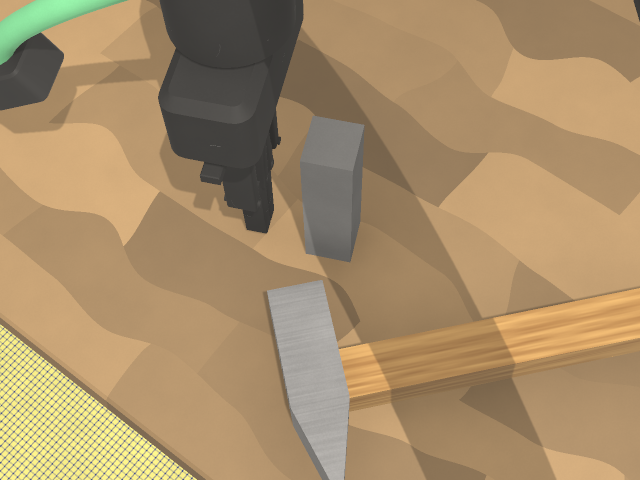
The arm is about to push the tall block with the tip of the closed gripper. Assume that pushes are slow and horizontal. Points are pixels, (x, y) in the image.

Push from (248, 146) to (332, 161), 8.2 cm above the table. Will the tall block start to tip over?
Yes.
